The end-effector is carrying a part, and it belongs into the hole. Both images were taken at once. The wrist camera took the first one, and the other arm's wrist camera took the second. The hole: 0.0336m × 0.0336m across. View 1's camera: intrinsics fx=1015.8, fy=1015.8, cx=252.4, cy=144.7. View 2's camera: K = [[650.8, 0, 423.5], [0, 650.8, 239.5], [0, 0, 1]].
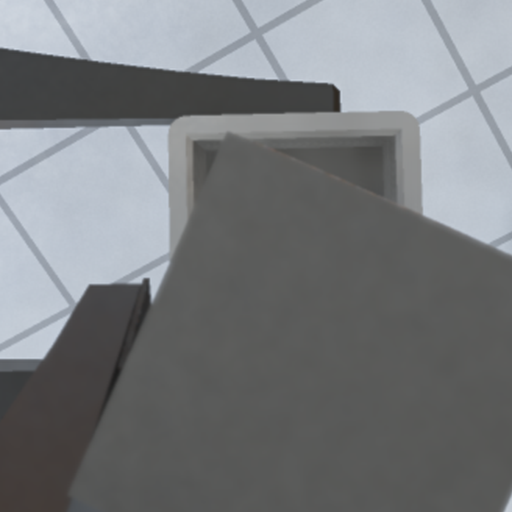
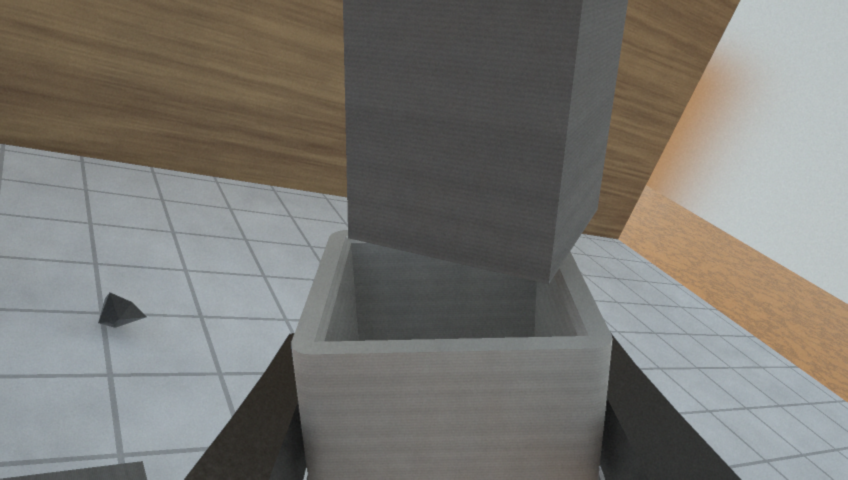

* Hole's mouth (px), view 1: [295, 239]
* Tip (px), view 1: [321, 275]
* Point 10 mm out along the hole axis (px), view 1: [295, 240]
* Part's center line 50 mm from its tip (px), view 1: [325, 326]
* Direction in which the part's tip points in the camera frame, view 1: [0.06, 0.02, 1.00]
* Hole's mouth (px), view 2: [447, 277]
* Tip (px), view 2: [481, 222]
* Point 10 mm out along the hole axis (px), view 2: [446, 217]
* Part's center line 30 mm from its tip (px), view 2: [494, 20]
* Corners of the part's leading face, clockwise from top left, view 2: [348, 238], [433, 180], [597, 209], [548, 284]
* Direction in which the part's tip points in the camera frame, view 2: [-0.03, 0.91, 0.41]
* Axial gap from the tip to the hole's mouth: 7.5 mm
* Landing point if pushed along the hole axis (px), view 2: [480, 266]
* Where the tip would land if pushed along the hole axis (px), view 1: [320, 272]

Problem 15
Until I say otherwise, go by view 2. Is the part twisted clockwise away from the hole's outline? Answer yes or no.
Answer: Yes

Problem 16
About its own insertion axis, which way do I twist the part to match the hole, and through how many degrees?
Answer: Counterclockwise, through 25 degrees.

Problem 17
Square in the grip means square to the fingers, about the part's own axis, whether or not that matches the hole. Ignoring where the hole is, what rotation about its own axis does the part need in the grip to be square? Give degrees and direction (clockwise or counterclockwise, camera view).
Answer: 25° counterclockwise

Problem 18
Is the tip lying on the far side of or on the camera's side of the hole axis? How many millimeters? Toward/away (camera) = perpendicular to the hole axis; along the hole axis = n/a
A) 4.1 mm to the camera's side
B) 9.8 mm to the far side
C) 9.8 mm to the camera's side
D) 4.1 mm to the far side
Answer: D

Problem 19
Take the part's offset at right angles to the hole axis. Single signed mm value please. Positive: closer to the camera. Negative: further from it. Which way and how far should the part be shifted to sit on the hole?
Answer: 4.1

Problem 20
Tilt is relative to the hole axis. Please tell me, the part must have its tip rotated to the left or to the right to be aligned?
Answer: To the right.

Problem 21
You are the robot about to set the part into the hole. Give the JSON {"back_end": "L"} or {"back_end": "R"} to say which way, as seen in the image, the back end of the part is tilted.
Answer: {"back_end": "R"}

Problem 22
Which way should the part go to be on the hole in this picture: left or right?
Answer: left

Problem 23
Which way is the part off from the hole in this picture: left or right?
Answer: right

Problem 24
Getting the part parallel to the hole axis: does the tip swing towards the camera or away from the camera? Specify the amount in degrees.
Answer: Towards, 1°

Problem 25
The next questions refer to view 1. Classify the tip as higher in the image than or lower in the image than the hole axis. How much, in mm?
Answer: Lower, 5.4 mm

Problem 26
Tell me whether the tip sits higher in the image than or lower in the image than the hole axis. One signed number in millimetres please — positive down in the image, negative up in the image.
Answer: 5.4
